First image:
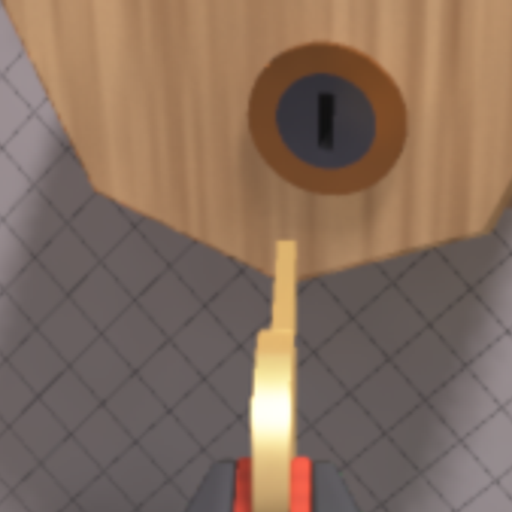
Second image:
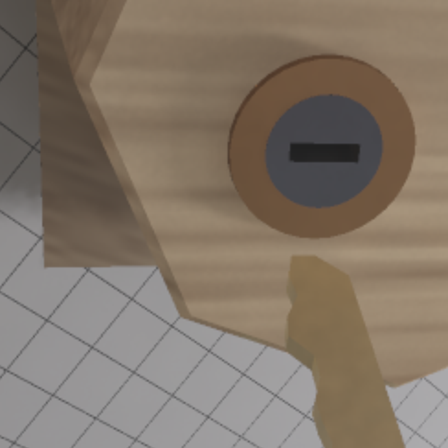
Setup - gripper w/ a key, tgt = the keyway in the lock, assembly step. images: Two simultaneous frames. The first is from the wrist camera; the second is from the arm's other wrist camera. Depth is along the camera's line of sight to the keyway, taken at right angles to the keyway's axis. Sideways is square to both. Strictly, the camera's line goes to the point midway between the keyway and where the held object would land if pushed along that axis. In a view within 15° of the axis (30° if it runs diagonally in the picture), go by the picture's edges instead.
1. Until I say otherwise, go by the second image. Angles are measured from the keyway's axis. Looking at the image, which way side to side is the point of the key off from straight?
Right

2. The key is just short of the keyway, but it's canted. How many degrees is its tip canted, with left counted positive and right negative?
-7°

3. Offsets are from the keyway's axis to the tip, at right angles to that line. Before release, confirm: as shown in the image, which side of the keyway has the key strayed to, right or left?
Left

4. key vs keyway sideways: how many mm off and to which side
8 mm, left

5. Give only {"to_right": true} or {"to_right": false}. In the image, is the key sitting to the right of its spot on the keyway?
{"to_right": false}

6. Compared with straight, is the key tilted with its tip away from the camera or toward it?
It's tilted with its tip toward the camera.

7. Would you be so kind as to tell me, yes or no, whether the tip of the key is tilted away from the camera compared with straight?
No

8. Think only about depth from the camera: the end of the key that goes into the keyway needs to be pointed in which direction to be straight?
Away from the camera

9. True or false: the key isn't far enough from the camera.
True

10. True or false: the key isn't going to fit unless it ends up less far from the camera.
False
